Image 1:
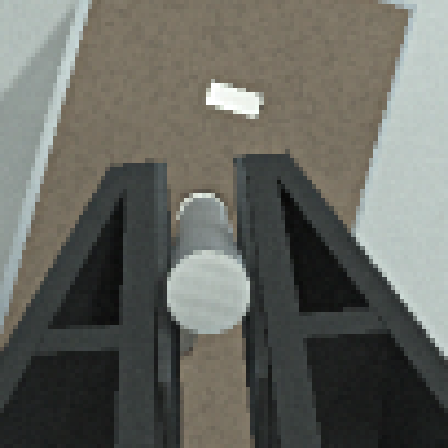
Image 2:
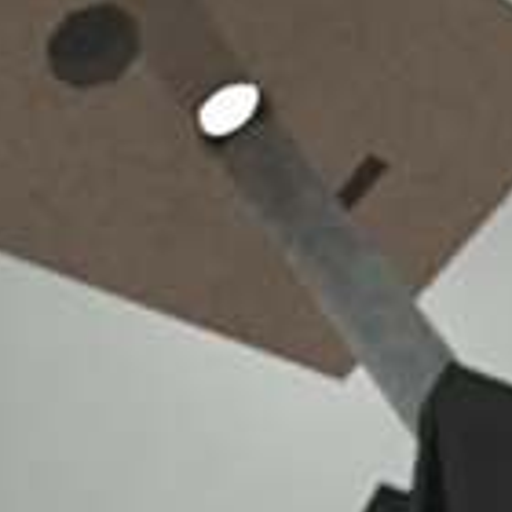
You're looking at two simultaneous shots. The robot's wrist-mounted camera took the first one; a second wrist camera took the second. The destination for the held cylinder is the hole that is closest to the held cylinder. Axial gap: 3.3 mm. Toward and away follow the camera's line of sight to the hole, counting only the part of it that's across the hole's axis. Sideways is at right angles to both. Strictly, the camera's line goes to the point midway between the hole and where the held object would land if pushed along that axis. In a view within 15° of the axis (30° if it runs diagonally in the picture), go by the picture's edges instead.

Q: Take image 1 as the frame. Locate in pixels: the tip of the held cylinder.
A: (203, 219)

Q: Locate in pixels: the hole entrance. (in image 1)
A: (202, 217)

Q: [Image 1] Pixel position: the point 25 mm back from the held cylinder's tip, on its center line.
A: (205, 242)

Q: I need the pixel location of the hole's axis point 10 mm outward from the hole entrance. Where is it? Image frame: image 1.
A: (202, 225)

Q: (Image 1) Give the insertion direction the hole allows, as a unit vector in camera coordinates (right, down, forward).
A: [0.05, -0.02, 1.00]

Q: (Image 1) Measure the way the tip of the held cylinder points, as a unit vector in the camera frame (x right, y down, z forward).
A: [0.05, -0.02, 1.00]

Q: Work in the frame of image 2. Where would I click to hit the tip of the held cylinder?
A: (255, 151)

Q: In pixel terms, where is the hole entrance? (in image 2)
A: (237, 123)

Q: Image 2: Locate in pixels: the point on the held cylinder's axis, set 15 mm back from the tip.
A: (351, 281)

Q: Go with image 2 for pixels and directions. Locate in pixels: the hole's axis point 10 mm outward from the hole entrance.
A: (297, 205)

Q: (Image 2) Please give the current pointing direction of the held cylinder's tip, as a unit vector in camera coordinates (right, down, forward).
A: [-0.48, -0.66, 0.58]

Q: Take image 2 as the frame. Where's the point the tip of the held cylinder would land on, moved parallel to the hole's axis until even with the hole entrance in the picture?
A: (237, 125)

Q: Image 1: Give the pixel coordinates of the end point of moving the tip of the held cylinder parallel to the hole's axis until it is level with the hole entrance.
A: (203, 217)

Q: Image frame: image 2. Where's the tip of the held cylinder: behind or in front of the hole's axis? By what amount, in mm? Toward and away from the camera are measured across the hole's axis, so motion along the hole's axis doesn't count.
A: Behind, 0.1 mm

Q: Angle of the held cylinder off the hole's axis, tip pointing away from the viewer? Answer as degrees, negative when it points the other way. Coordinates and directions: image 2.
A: 0

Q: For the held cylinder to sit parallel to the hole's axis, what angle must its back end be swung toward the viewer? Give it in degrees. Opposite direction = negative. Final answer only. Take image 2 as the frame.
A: 0
